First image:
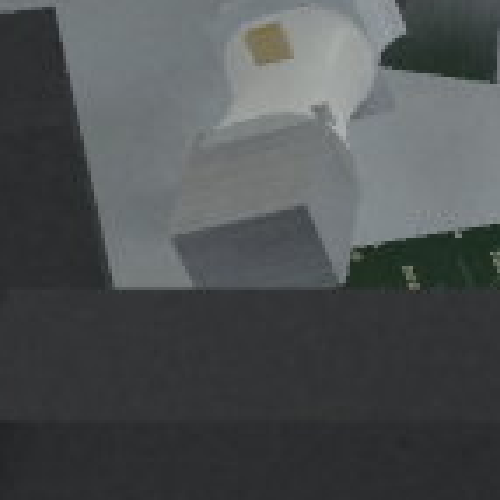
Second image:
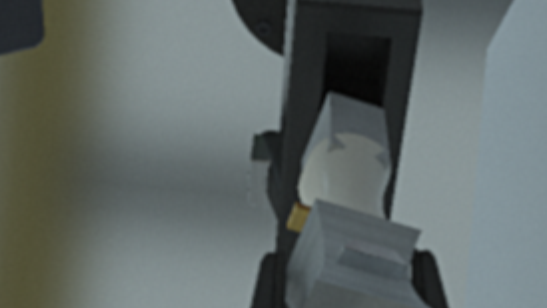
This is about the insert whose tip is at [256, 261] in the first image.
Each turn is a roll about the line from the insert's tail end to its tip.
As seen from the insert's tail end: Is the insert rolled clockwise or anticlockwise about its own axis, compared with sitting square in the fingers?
Clockwise
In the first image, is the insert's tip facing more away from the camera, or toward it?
Toward
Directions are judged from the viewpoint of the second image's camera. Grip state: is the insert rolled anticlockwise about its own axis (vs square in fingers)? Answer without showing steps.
No
